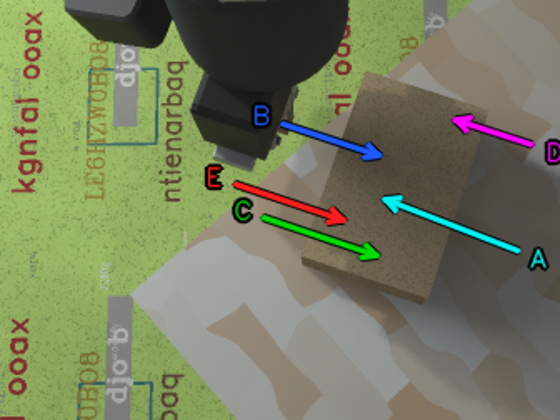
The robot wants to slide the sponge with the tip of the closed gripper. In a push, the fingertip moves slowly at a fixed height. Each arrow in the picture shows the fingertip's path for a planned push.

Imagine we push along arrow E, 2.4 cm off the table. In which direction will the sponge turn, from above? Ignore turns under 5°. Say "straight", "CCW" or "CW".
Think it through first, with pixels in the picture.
The push goes from (235, 184) to (343, 220).
In the picture, it goes mostly right.
The center of mass is at (394, 189). Projected to the push's height, it's at (395, 184).
The push's line passes below the center of mass.
Pushing right, below the center of mass, turns it counterclockwise.
Answer: CCW
